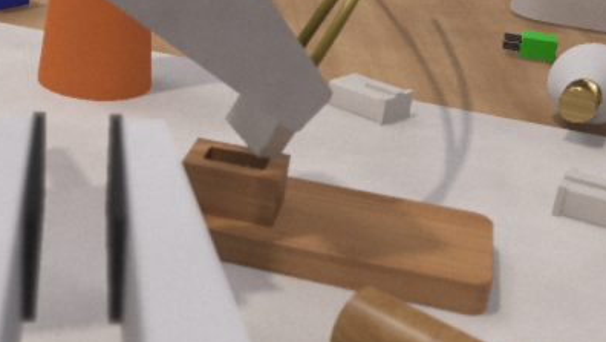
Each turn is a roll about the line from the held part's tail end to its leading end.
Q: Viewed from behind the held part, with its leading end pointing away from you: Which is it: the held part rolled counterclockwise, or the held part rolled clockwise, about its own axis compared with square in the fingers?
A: Counterclockwise

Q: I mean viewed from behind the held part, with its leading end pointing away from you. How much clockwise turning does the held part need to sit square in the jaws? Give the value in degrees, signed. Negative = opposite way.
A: 20

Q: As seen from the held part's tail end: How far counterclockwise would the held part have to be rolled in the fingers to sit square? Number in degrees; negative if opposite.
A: -20
